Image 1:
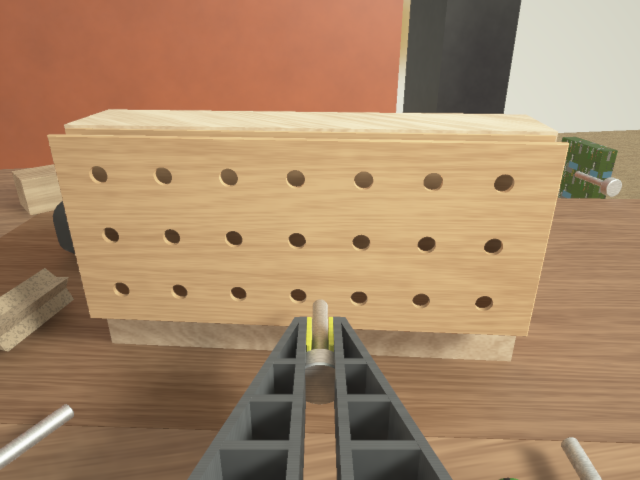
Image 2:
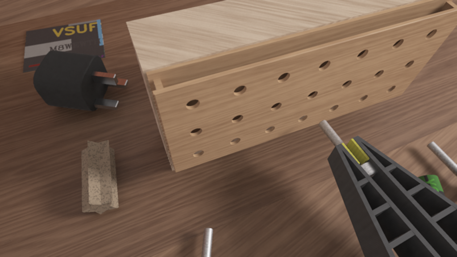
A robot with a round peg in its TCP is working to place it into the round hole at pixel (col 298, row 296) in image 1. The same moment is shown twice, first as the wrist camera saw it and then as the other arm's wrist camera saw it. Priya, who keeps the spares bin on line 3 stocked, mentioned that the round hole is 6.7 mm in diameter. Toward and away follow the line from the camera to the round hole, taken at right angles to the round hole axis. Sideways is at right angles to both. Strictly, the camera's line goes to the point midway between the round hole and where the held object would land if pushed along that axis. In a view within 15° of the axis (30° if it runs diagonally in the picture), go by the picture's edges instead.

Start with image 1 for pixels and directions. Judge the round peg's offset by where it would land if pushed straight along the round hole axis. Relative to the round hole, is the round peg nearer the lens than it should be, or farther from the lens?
Nearer
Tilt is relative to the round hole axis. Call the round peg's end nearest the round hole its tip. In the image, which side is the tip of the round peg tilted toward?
Left
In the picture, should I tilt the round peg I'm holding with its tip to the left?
No
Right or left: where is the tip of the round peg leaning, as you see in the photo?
left
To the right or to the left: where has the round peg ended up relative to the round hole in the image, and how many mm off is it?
To the right, 8.7 mm
